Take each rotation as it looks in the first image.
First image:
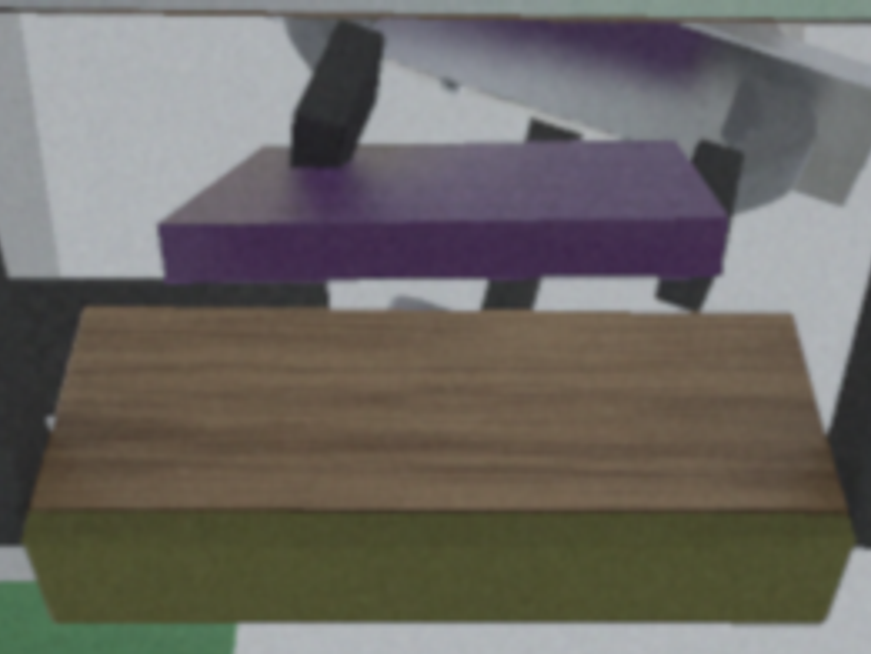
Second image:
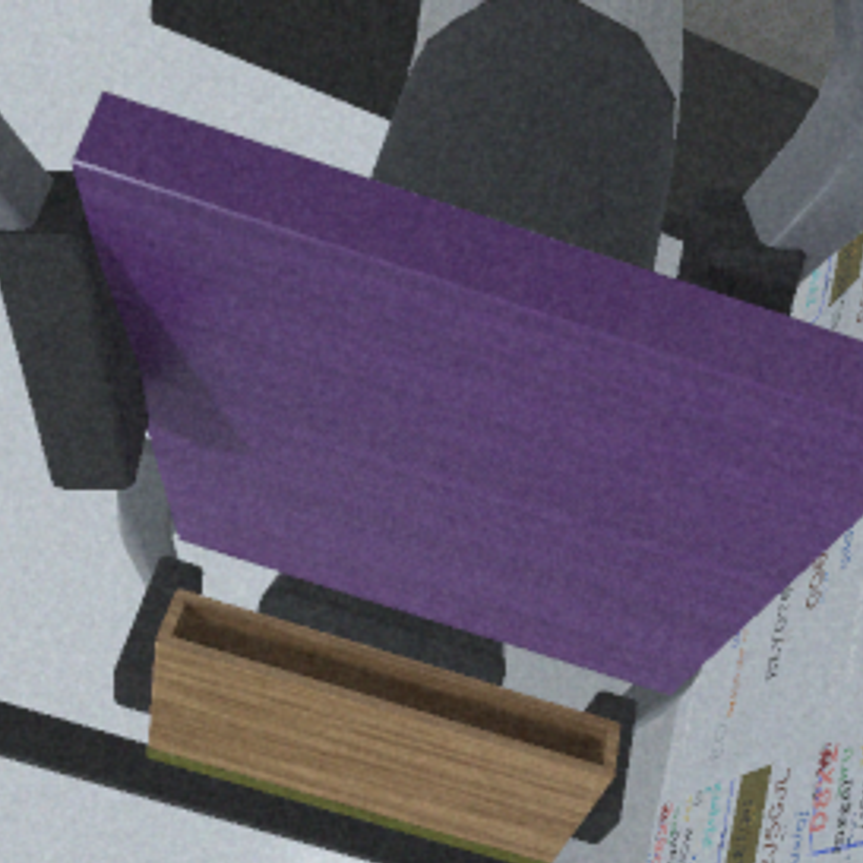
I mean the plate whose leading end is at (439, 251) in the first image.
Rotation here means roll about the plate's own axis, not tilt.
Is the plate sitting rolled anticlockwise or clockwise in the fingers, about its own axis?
Anticlockwise
